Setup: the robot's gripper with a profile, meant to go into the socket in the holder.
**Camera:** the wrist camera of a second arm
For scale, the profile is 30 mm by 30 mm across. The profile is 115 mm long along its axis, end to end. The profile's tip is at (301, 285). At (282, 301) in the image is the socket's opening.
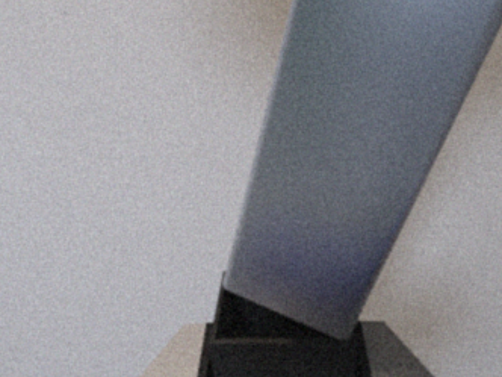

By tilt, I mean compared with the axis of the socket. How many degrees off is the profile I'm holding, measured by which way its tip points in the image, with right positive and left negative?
-17°

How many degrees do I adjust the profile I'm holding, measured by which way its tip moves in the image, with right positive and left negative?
17°

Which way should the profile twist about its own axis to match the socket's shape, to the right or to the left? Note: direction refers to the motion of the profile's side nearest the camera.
right

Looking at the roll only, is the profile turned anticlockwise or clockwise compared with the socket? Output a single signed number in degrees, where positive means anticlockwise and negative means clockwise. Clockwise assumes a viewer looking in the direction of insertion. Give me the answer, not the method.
-19

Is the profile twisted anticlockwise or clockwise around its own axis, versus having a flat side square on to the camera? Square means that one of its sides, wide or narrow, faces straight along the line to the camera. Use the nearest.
clockwise

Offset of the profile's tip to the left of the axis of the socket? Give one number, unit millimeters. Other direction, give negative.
-4.5

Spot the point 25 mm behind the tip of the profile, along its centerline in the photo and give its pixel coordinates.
(339, 183)

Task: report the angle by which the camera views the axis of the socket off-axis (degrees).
58°

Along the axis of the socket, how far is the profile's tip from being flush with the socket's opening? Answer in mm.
5.6 mm

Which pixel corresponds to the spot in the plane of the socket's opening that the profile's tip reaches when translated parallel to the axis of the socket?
(300, 305)
